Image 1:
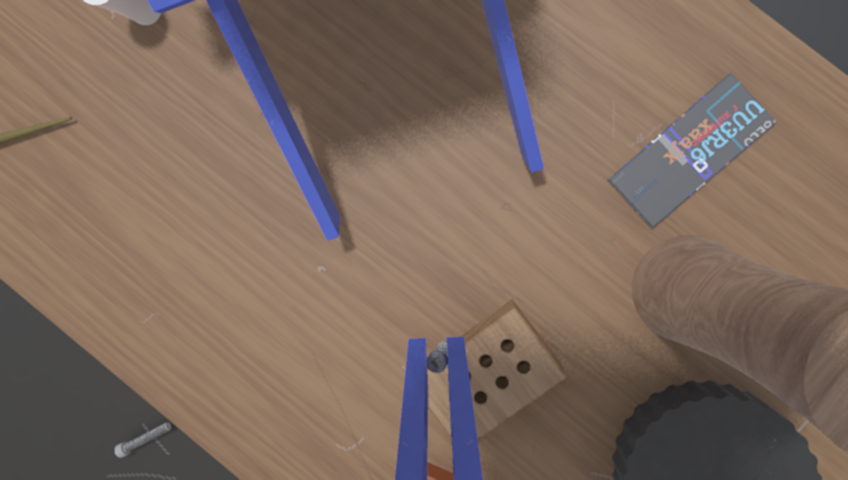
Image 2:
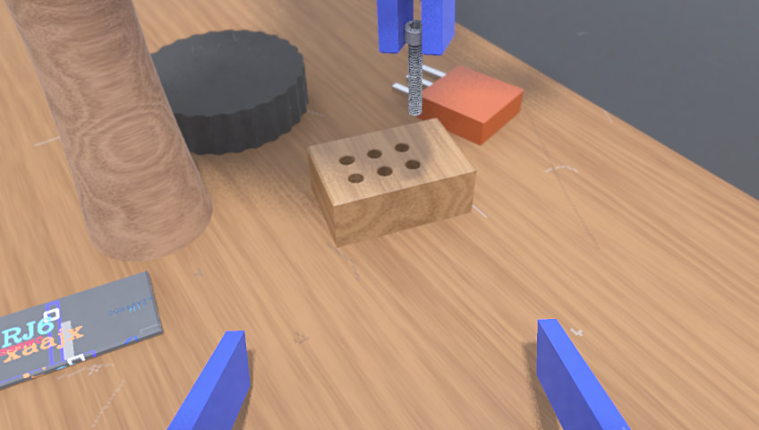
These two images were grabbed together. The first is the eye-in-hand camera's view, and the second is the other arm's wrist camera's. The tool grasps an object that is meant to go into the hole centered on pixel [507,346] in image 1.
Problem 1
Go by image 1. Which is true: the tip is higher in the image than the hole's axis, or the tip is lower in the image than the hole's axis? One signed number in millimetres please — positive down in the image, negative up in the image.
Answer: -6.6
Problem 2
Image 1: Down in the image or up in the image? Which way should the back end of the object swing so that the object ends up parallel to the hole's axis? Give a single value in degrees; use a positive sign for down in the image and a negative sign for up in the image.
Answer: 5
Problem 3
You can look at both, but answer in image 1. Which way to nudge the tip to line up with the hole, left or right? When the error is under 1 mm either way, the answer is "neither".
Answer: right
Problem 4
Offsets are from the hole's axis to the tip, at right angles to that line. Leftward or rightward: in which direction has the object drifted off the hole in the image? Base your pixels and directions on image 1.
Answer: Leftward
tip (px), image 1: x=443, y=347
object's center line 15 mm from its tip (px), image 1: x=438, y=357
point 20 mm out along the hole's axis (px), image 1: x=510, y=365
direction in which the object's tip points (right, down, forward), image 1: [0.11, 0.03, 0.99]
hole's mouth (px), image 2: x=355, y=177
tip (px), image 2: x=415, y=111
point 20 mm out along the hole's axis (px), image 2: x=352, y=114
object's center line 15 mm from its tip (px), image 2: x=415, y=53
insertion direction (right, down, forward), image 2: [0.01, 0.73, 0.69]
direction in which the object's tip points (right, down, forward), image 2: [0.04, 0.66, 0.75]
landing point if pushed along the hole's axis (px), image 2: x=412, y=206
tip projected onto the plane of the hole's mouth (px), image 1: x=450, y=323
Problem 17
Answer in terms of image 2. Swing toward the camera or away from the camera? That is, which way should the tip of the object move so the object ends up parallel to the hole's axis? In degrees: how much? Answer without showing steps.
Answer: 5 deg toward
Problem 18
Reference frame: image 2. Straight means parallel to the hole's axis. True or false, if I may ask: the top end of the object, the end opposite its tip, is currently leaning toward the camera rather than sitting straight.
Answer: True
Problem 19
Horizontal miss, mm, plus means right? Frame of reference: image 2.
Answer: 14.5 mm
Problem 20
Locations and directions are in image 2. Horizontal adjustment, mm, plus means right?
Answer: -14.5 mm
